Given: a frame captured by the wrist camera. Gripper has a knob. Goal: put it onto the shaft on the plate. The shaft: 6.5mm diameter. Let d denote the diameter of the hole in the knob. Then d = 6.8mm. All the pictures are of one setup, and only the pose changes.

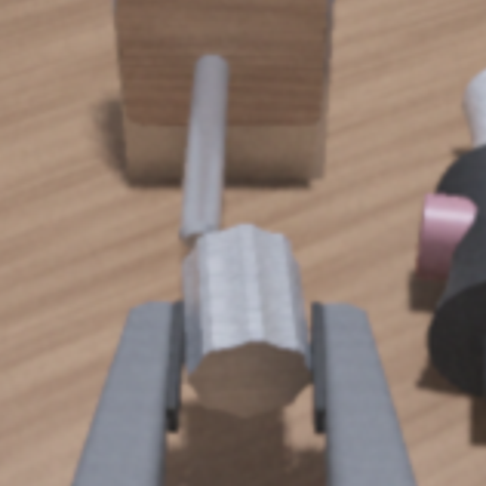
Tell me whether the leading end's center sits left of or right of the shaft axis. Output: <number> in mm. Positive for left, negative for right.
-6.4
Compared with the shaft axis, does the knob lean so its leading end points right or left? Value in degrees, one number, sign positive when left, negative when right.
+5
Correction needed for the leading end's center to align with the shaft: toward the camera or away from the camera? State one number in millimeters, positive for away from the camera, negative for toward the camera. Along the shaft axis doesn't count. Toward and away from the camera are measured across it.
+2.1
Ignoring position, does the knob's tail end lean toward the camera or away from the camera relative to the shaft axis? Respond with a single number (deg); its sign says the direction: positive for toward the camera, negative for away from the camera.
-2
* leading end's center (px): (240, 264)

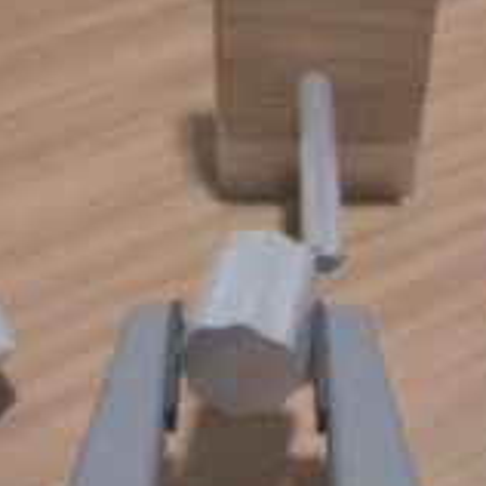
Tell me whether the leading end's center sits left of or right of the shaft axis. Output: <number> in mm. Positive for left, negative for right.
+8.8
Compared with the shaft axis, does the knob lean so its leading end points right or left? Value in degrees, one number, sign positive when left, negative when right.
-10
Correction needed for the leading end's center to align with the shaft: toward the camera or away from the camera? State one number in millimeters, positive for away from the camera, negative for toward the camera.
+3.3
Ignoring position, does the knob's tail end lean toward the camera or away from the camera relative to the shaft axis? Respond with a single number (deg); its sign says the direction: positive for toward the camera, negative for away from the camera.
+7
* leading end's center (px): (266, 273)

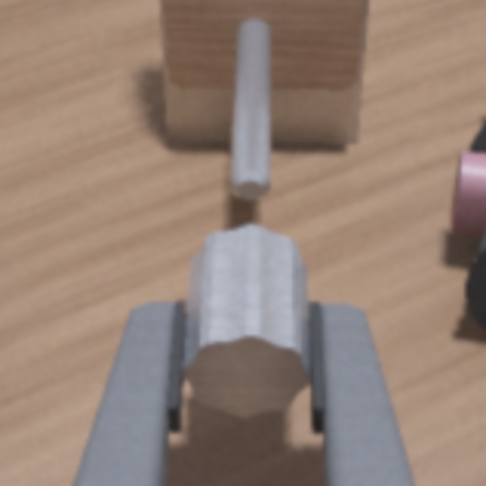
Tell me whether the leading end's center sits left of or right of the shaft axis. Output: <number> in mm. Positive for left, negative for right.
0.0
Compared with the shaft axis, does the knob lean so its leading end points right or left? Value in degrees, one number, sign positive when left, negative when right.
0
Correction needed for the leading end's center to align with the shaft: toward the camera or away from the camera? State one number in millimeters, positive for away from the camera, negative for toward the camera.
-0.1
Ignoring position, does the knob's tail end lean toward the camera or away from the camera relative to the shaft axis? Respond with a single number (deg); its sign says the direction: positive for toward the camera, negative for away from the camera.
0
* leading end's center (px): (248, 266)

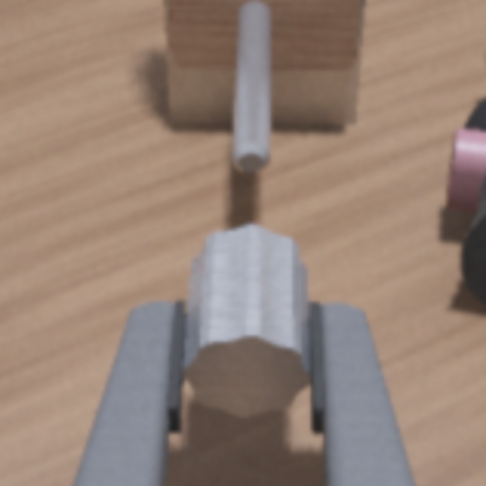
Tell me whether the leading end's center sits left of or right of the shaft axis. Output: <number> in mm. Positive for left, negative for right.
0.0
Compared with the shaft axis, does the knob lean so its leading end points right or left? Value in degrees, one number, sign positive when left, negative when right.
0
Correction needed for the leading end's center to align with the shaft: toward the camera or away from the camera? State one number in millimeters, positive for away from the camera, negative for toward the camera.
0.0
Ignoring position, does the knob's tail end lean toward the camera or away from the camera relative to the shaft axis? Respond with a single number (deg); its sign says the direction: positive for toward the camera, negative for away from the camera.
0
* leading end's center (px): (249, 266)

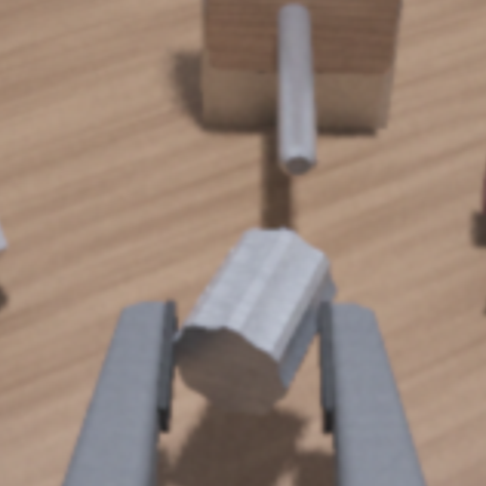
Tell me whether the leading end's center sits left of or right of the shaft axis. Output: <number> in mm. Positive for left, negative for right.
+2.7
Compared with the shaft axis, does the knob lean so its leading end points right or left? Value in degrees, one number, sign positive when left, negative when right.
-21
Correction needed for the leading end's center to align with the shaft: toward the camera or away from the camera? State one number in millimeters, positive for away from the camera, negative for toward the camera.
+0.2
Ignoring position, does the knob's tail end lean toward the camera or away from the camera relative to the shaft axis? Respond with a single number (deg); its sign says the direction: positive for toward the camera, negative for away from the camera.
+4
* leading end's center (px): (283, 272)
